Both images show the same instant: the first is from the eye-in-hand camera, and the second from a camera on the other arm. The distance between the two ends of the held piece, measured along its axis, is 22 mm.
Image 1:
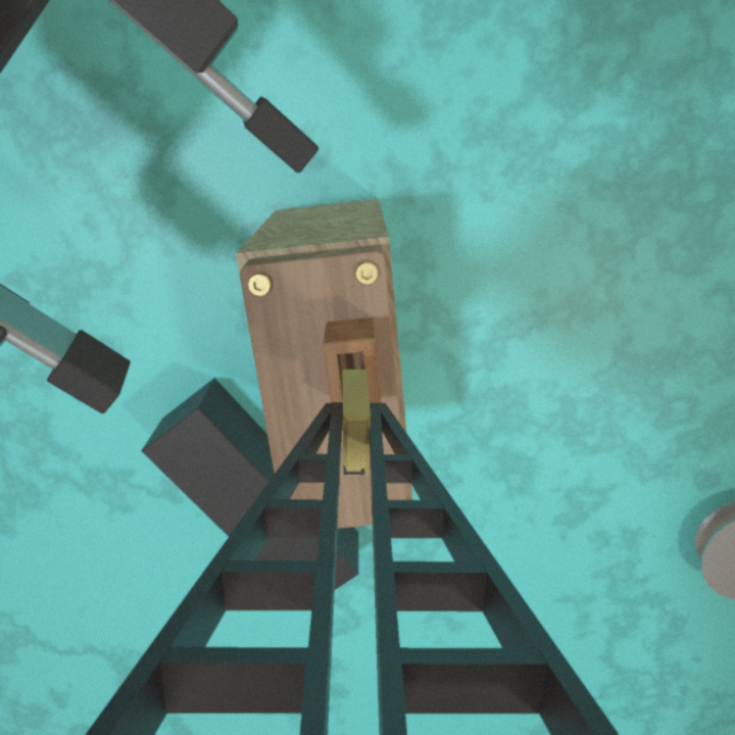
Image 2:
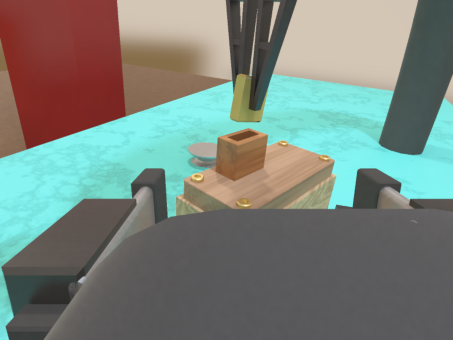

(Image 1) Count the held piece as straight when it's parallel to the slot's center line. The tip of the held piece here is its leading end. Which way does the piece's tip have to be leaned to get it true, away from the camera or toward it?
Away

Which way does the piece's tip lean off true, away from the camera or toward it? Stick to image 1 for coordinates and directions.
Toward

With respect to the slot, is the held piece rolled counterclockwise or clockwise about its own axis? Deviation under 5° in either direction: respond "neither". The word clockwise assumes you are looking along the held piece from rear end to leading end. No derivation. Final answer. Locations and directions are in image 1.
clockwise

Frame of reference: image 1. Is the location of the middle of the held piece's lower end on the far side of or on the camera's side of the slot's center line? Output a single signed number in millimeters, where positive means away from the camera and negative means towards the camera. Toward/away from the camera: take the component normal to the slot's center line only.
0.3

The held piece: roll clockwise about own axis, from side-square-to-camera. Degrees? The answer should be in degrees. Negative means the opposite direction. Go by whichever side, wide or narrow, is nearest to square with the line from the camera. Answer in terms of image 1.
3

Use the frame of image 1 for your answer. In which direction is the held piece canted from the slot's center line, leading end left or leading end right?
left

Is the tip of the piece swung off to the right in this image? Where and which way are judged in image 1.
No.
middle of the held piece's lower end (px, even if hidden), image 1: (354, 396)
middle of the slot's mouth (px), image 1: (353, 384)
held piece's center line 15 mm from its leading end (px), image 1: (355, 430)
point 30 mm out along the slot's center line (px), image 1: (353, 434)
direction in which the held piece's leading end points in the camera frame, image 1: [-0.03, -0.50, 0.86]
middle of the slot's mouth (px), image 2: (243, 135)
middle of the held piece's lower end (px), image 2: (245, 121)
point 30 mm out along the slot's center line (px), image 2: (250, 75)
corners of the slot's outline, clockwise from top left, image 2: (226, 137), (249, 130), (259, 134), (237, 141)
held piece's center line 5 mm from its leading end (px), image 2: (247, 111)
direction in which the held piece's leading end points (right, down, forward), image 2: [-0.17, 0.93, 0.32]
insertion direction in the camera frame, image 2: [-0.07, 0.89, 0.44]
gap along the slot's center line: 7.6 mm
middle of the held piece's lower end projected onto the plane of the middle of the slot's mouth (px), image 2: (243, 135)
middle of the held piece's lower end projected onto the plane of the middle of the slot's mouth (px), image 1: (354, 385)
